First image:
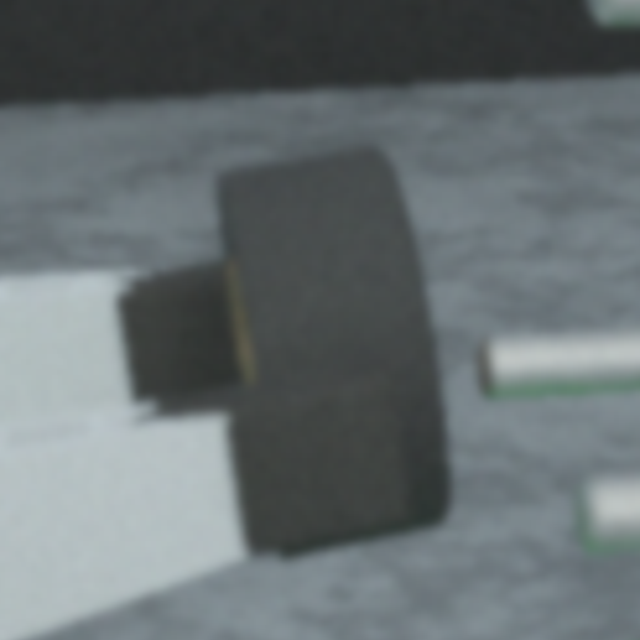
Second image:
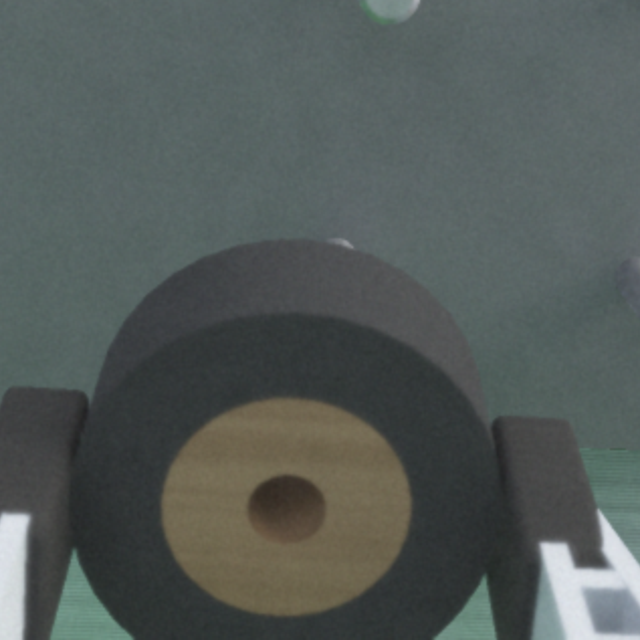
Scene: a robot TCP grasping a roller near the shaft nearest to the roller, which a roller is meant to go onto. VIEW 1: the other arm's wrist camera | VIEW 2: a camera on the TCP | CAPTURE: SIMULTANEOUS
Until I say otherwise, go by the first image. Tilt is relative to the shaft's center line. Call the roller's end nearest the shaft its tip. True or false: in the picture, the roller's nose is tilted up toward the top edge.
True
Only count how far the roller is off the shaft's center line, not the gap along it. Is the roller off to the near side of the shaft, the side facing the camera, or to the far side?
far
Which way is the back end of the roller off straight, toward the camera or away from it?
Away from the camera, by 3.1°.
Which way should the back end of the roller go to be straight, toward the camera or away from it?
Toward the camera, by 3.1°.
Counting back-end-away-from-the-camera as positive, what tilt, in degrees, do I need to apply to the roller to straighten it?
-3.1 degrees
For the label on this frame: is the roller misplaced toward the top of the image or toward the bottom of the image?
Top
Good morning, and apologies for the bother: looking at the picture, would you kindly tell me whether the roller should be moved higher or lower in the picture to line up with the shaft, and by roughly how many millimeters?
Lower, by 3.5 mm
